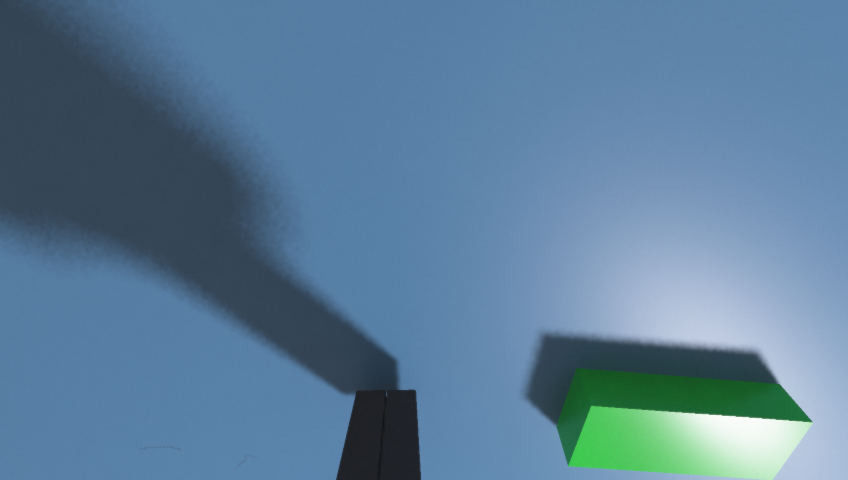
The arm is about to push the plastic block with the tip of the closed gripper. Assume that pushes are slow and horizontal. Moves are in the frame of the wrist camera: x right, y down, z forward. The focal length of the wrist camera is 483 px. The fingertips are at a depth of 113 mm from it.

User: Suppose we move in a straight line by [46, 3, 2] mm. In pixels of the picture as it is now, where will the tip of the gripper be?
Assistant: [582, 417]

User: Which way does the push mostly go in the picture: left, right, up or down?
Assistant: right

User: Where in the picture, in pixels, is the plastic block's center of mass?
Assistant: [675, 424]

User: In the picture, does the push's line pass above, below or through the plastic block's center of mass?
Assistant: Through it

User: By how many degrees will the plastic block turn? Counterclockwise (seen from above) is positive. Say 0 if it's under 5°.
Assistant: 0

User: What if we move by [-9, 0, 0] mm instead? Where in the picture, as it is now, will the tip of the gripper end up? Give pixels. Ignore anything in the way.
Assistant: [348, 407]
